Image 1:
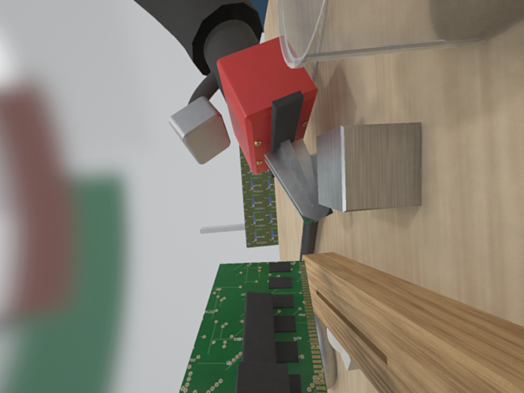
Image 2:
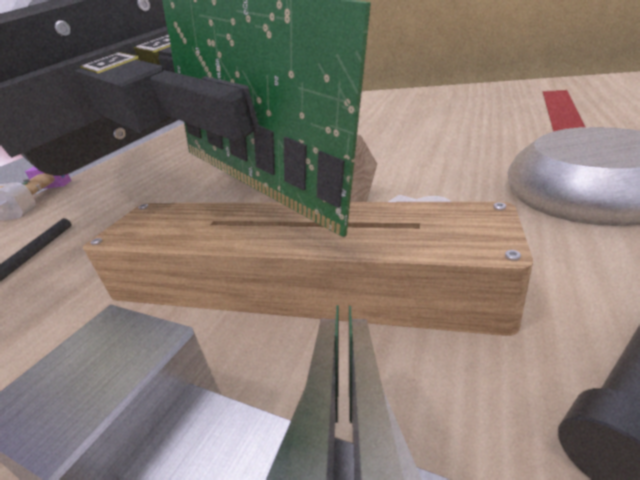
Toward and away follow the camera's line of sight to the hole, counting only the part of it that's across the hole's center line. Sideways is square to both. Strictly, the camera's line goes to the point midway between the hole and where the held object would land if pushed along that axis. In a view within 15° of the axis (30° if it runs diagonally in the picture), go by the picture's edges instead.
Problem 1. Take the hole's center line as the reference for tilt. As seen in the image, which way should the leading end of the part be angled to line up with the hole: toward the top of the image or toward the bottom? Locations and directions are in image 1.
top

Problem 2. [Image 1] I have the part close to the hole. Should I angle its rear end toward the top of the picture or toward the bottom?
Bottom

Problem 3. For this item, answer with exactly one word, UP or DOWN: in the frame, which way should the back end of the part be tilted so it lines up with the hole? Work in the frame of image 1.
DOWN

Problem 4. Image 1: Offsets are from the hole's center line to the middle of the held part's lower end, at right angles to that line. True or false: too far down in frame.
False

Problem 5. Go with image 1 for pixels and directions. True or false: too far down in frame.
False

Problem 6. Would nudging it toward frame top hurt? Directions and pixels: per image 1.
Yes

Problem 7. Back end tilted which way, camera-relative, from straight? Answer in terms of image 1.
Away from the camera.

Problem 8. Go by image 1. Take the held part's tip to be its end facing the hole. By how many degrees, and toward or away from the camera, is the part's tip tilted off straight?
9 degrees, toward the camera.

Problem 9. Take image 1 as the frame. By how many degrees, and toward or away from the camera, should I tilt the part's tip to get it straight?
9 degrees, away from the camera.

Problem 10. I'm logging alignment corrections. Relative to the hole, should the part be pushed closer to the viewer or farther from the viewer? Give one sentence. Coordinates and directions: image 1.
It should be pushed farther from the viewer.

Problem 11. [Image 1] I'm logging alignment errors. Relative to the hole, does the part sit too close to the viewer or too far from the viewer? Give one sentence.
It sits too close to the viewer.

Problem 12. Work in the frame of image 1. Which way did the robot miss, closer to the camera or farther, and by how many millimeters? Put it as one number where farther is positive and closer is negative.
-16.1 mm
